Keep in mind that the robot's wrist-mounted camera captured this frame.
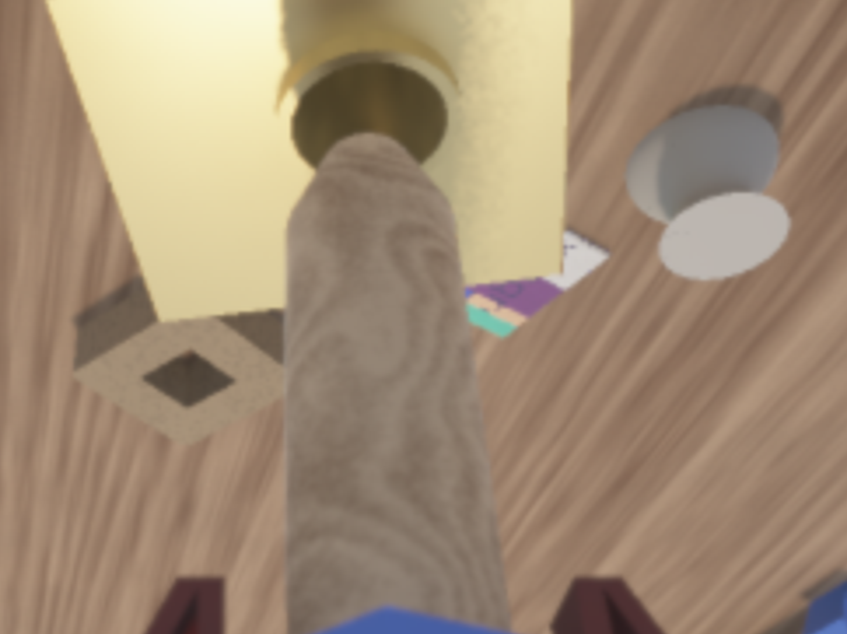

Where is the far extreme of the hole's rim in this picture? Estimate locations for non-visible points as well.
[373, 183]
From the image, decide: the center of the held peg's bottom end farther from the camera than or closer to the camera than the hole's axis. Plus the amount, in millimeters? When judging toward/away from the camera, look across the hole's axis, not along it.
0.4 mm closer
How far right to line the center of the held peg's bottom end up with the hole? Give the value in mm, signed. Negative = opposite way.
0.7
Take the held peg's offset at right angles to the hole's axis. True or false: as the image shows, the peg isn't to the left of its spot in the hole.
False
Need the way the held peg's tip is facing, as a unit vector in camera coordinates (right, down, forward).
[0.03, -0.75, 0.66]
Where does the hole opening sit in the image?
[368, 126]
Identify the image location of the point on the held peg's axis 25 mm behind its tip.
[376, 330]
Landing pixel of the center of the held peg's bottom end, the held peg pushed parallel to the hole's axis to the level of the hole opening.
[361, 124]
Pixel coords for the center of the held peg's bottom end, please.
[365, 170]
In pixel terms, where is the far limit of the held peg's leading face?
[368, 204]
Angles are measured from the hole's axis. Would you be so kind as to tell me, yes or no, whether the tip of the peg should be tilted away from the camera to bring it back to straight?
No
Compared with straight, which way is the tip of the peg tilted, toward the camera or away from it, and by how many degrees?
Away from the camera, 5°
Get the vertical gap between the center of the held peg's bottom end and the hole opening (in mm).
7.5
